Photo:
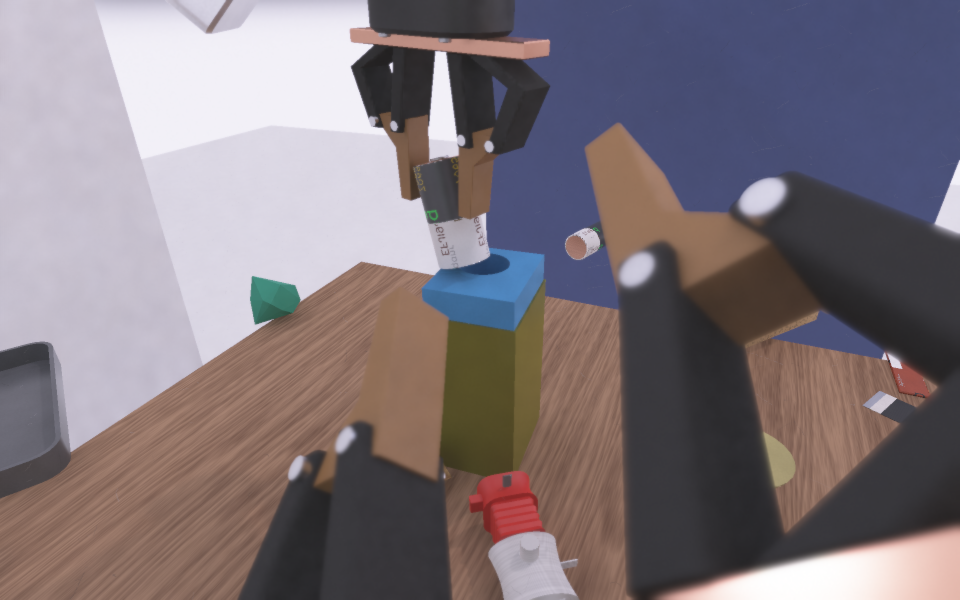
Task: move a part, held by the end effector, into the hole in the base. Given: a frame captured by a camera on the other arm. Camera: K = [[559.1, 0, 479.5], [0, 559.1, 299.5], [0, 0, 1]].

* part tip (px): (464, 261)
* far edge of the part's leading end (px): (466, 256)
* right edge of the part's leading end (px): (490, 255)
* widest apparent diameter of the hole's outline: 52 px
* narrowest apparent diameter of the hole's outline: 22 px
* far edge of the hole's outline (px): (483, 253)
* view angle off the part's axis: 79°
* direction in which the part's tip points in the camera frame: [0.23, 0.94, 0.27]
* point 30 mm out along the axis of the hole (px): (483, 206)
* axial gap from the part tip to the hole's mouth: 3.8 mm
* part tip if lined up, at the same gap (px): (483, 256)
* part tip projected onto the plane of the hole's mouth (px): (464, 268)
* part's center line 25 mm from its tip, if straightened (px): (463, 213)

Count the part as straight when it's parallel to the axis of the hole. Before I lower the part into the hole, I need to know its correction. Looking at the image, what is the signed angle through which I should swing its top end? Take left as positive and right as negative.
-12°

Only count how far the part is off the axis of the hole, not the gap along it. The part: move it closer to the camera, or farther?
Farther

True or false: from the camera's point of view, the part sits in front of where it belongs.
True

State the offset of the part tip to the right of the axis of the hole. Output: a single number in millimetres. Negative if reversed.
-9.5

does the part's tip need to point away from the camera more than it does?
yes

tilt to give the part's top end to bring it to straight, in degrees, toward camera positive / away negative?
+12°
